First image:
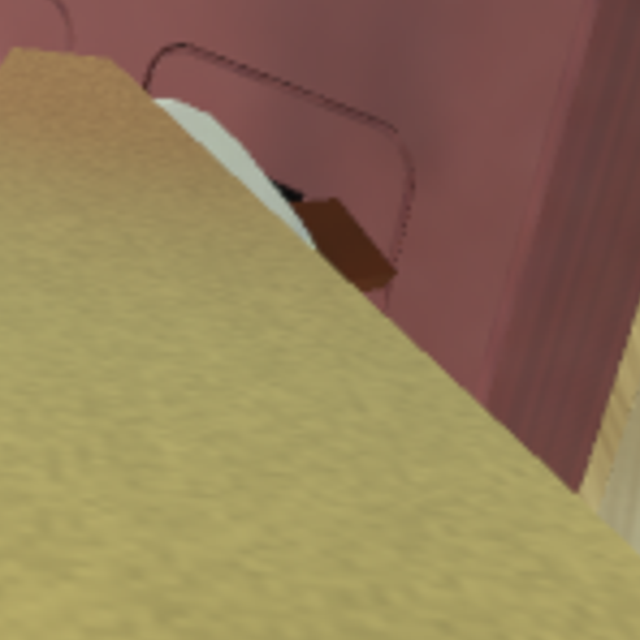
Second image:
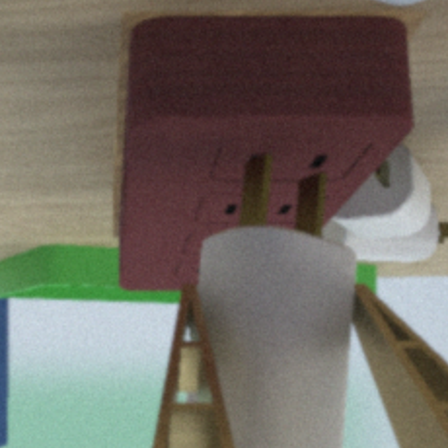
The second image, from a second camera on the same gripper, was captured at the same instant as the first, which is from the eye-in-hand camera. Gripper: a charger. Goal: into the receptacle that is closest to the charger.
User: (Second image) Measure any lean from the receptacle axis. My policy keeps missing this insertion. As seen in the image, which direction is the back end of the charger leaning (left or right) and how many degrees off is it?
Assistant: Left, 7.2 degrees
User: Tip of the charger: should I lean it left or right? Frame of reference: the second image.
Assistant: Left.
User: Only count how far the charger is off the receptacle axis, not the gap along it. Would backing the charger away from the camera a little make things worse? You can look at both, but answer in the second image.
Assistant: No
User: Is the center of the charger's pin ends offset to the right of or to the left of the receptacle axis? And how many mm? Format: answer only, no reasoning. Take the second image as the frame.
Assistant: 0 mm
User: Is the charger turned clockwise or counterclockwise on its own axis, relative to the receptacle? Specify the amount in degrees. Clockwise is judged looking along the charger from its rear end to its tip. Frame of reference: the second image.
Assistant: 26.4° clockwise
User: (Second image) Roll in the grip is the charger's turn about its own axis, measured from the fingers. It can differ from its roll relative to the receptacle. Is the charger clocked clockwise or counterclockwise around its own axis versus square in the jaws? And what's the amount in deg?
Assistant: 26.3° clockwise
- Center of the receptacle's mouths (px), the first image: (242, 275)
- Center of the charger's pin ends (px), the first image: (303, 308)
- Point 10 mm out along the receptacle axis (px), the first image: (146, 307)
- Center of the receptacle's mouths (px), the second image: (286, 161)
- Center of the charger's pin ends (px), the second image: (286, 166)
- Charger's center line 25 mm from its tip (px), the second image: (274, 296)
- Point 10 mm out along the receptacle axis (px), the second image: (288, 209)
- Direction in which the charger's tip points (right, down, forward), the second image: [0.12, -0.98, 0.17]
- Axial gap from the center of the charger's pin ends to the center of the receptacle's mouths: 4 mm
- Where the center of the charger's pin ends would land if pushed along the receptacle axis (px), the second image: (285, 145)
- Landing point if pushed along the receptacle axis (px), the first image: (342, 293)
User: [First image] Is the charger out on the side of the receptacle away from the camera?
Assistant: No
